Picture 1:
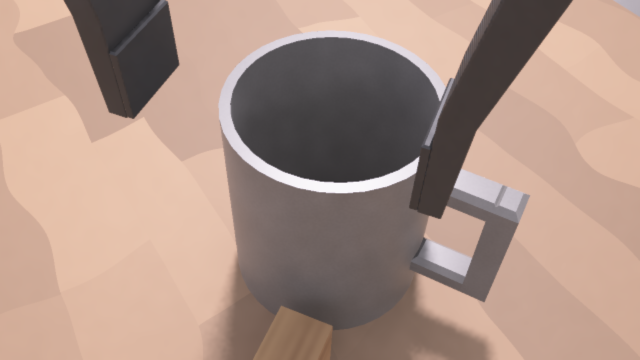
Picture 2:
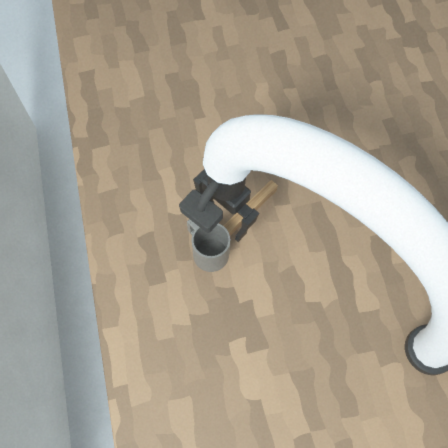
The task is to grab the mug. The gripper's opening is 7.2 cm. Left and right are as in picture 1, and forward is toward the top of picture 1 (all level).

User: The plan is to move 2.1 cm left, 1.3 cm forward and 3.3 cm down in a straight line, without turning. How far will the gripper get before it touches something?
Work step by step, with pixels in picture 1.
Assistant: Path of the gripper's tip: (283, 130) to (217, 177)
Height above the table: 10.0 cm to 6.7 cm
After 2.7 cm, a finger hits the mug at (368, 180).
Answer: About 2.7 cm
